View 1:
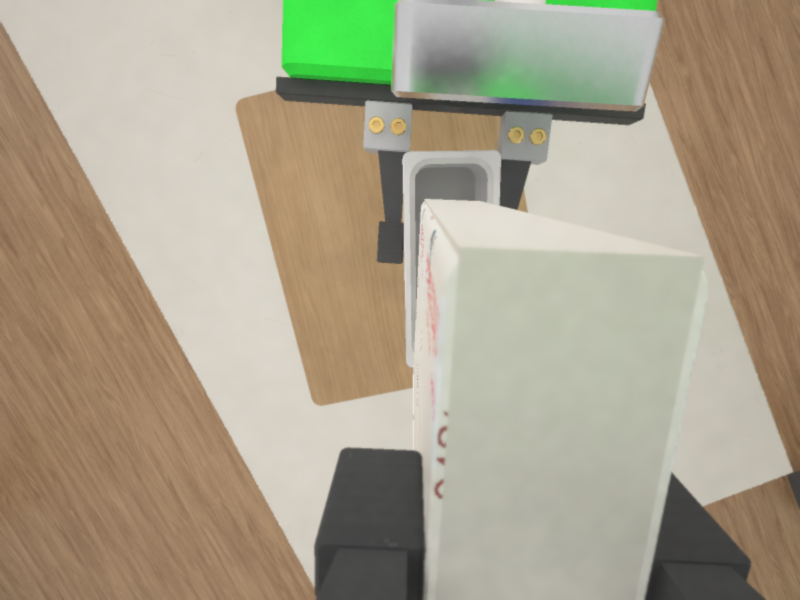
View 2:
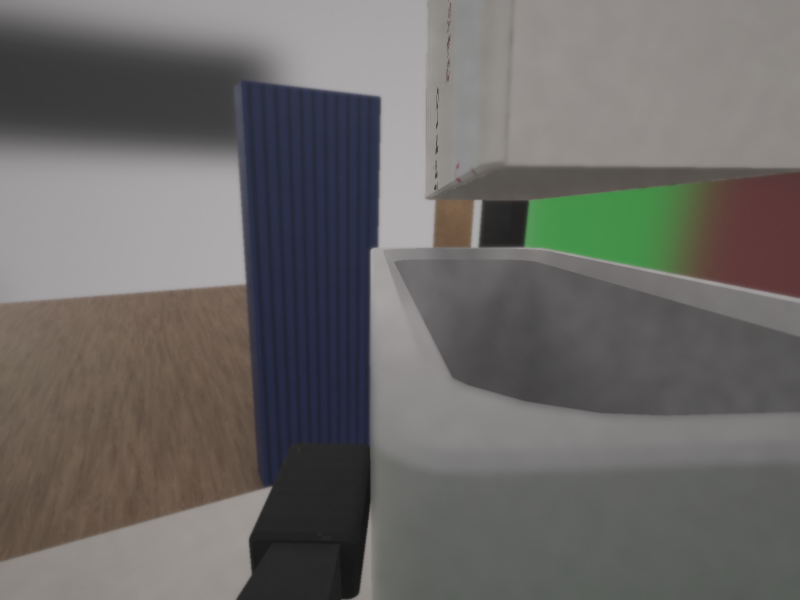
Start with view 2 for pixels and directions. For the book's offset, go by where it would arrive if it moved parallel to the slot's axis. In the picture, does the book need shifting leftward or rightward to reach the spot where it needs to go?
It needs shifting rightward.

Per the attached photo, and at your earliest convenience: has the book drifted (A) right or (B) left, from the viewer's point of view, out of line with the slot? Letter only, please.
B

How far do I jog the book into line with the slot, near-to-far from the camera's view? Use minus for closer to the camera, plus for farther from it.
-9.3 mm
